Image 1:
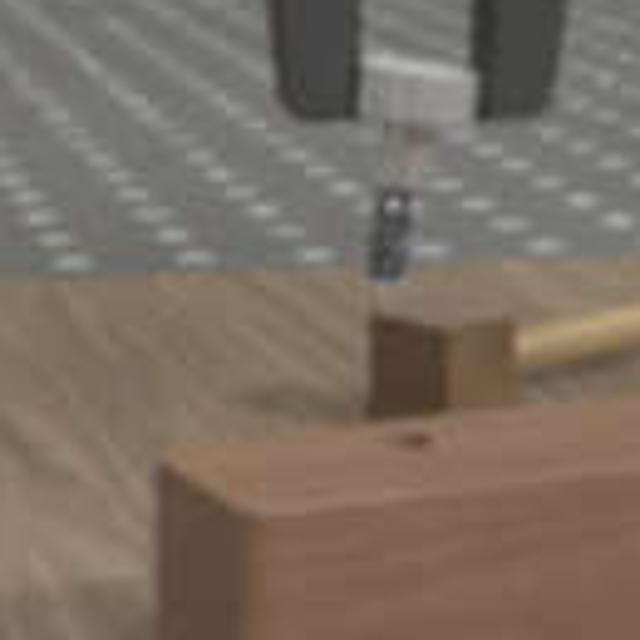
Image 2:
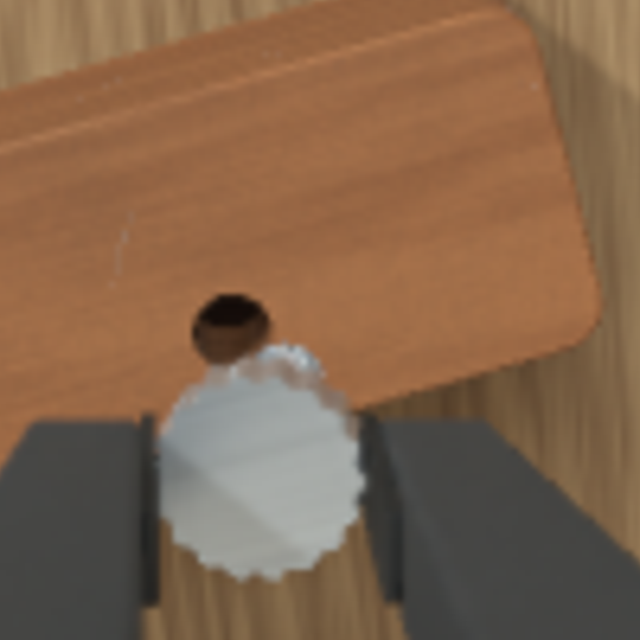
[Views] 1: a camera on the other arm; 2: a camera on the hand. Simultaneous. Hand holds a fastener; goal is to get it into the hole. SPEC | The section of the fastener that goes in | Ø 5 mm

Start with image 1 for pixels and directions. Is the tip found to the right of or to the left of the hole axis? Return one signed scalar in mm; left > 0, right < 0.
2.5
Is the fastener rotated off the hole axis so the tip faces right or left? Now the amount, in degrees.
8° left
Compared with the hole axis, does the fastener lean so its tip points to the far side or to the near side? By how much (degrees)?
1° to the near side
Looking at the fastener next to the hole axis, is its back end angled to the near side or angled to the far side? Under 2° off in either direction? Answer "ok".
ok
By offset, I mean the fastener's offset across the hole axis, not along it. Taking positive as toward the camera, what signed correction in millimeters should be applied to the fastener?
-2.0 mm
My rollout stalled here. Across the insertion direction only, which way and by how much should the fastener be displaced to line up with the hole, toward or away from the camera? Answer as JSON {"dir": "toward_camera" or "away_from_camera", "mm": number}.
{"dir": "away_from_camera", "mm": 2.0}
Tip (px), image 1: (384, 281)
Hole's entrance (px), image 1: (406, 440)
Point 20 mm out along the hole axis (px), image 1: (410, 246)
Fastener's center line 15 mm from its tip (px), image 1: (408, 130)
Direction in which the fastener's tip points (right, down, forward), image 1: [-0.14, 0.94, 0.31]
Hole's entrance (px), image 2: (232, 332)
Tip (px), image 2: (286, 379)
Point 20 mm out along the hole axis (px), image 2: (244, 416)
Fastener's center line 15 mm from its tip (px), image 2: (266, 448)
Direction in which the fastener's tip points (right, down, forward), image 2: [0.13, -0.18, 0.98]
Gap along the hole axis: 16.8 mm
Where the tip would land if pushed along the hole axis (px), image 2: (273, 312)
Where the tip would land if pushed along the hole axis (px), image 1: (381, 445)
